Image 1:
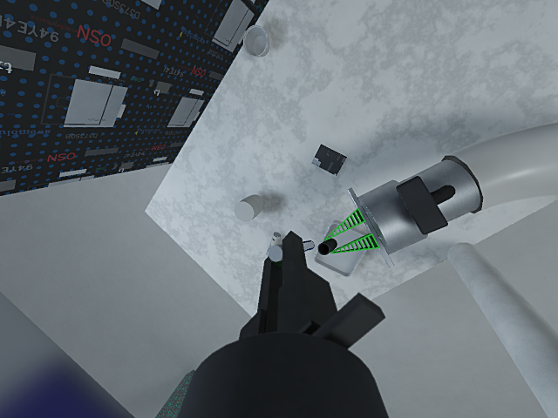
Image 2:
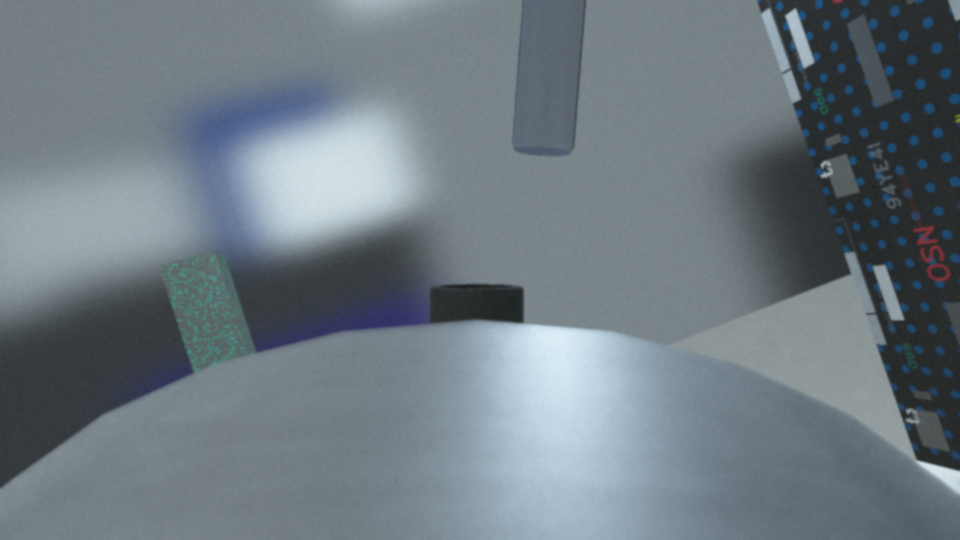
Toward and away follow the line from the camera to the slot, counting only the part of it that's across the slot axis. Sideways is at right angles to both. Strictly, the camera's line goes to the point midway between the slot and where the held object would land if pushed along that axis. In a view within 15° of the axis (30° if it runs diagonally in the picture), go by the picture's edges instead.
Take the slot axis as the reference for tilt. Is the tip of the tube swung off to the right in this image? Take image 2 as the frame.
No.

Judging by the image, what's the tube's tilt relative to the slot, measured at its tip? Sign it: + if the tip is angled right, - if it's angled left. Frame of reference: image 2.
-4°

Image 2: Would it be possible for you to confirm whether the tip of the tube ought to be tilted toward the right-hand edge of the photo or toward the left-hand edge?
It ought to be tilted toward the right-hand edge.

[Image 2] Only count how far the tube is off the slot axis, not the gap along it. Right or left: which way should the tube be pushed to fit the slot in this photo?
It should be pushed to the left.

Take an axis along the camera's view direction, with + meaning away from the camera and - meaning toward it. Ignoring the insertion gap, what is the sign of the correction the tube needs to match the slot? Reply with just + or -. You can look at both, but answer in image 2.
-

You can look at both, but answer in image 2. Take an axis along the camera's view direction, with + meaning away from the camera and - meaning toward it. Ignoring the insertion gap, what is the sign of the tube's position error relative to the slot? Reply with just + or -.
+
